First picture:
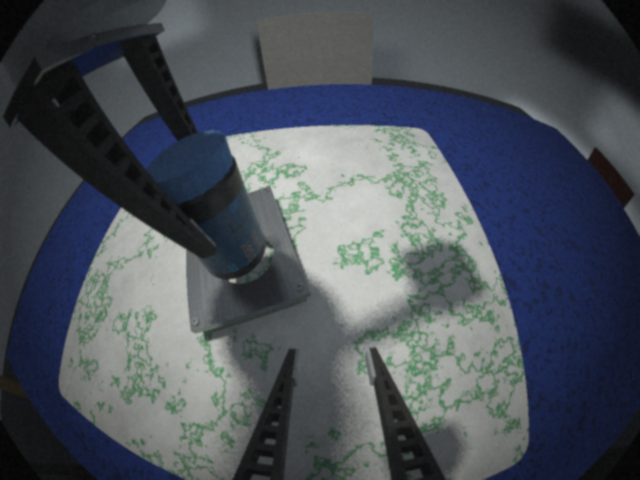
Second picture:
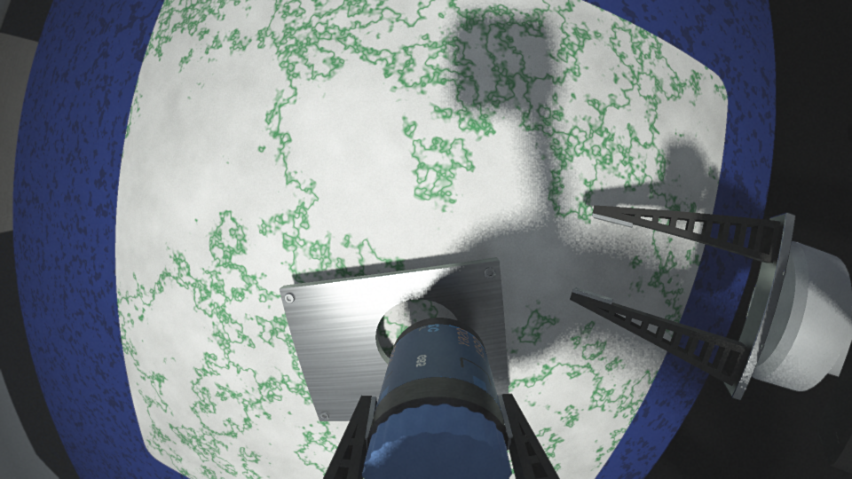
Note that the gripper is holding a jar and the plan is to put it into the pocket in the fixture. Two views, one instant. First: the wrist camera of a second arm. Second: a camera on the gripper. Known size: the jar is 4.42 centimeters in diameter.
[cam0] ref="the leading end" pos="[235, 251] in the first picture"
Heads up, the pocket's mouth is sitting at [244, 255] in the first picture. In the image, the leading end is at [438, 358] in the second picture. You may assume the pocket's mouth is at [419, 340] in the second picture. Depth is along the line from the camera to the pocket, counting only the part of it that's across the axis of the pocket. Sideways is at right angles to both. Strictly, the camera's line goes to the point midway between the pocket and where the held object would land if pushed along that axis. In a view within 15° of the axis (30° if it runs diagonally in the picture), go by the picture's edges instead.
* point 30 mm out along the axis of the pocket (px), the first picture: [229, 231]
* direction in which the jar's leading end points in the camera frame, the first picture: [0.06, 0.61, 0.79]
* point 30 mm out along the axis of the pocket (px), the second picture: [417, 369]
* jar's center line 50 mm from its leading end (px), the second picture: [437, 427]
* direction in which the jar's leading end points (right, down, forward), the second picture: [0.05, -0.16, 0.99]
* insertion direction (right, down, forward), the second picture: [0.02, -0.16, 0.99]
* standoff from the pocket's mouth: 20 mm
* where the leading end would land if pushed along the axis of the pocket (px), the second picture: [437, 339]
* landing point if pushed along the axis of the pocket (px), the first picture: [245, 267]

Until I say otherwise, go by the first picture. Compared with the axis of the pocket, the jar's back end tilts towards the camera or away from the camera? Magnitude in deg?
away, 1.4°

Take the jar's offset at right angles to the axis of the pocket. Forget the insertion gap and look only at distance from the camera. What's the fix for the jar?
Move it away from the camera.

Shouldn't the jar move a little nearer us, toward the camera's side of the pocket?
No
